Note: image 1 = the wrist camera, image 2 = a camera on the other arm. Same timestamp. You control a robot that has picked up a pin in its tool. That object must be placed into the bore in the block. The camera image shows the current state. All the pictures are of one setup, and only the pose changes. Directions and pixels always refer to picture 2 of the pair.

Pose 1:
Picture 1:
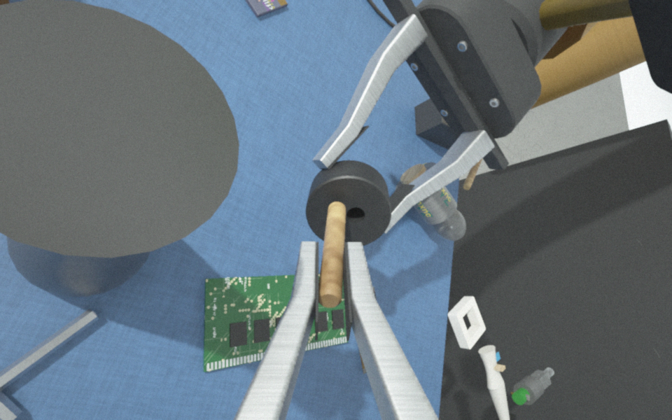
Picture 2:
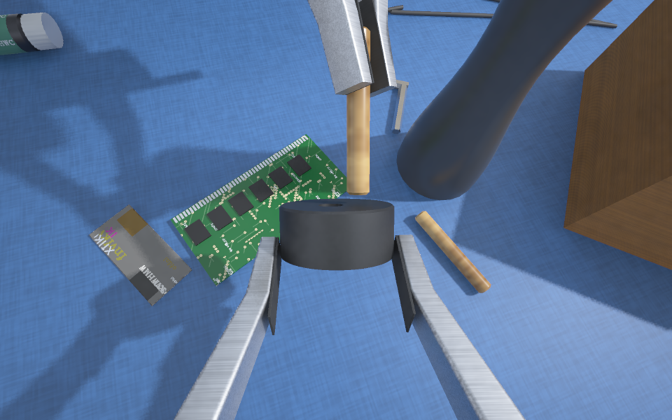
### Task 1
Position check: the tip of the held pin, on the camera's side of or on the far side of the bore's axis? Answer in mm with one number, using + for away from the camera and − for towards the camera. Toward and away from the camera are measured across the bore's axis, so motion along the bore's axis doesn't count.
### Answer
3.8
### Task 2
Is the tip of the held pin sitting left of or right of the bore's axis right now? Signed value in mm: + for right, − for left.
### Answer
9.3
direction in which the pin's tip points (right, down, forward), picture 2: [0.01, 0.99, 0.13]

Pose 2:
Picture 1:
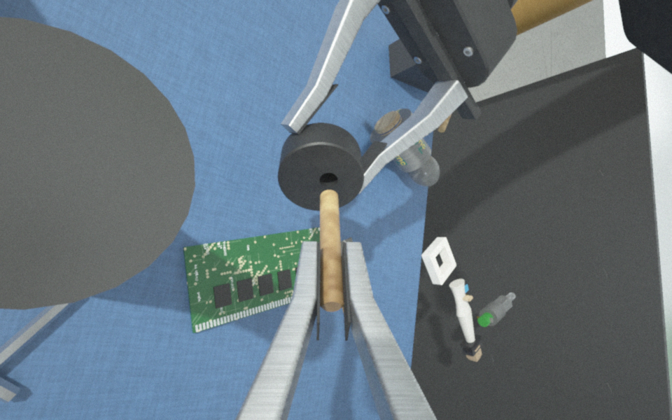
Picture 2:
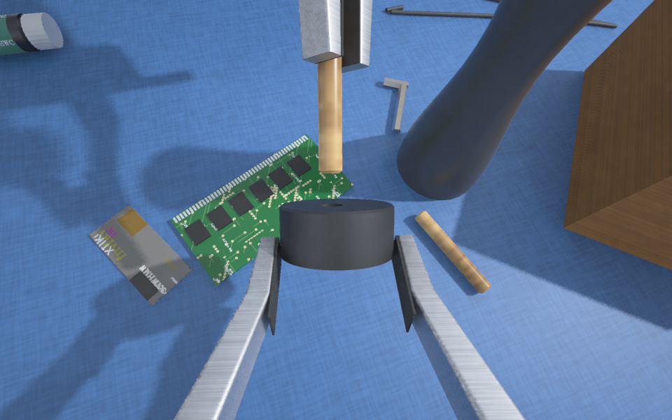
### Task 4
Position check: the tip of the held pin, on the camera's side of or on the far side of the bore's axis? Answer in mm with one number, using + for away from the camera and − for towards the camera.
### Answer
0.0
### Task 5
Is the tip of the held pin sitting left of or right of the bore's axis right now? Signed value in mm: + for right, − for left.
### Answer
0.0
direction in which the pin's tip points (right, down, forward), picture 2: [0.01, 0.99, 0.13]

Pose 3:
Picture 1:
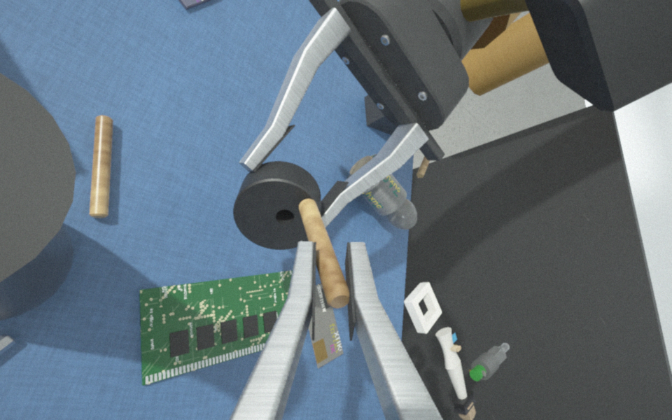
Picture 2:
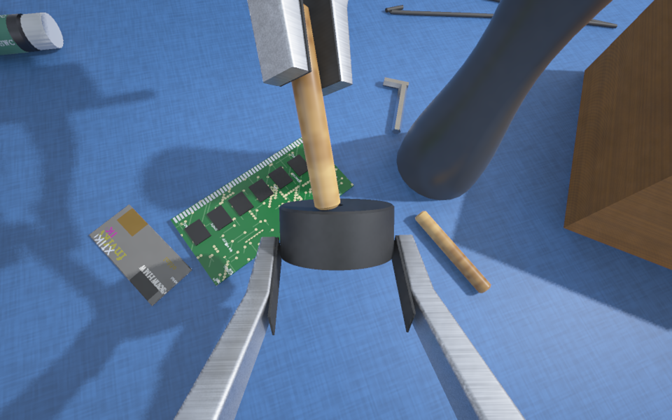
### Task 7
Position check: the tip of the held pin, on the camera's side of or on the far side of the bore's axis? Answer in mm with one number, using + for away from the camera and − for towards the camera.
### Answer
-12.5
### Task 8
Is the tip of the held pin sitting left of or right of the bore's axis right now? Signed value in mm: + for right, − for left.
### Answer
-0.9
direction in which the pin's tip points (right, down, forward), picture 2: [0.17, 0.94, 0.29]

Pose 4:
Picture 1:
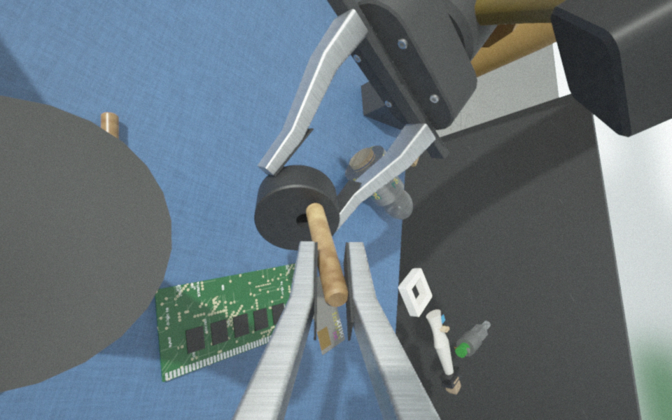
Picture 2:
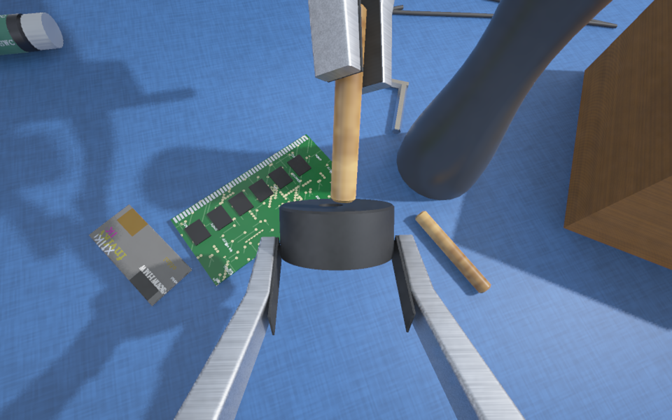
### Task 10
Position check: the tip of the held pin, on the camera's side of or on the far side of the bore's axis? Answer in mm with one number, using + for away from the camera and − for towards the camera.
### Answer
-8.3
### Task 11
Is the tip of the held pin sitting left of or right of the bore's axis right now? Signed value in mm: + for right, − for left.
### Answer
4.0
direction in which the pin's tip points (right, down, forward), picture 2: [-0.03, 0.96, 0.28]

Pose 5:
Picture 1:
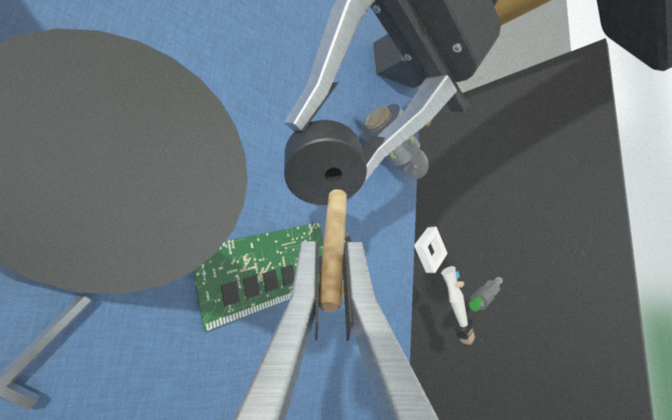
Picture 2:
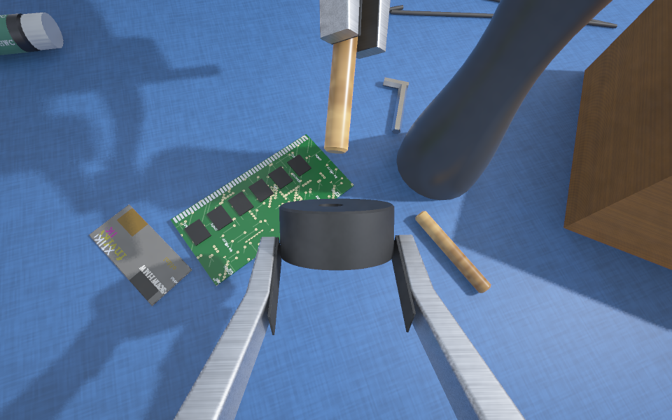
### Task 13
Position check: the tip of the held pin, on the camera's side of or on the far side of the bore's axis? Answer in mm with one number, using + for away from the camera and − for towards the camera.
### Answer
-1.6
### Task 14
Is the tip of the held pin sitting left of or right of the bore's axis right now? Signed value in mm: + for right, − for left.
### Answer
1.7
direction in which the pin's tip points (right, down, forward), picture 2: [-0.09, 1.00, 0.01]
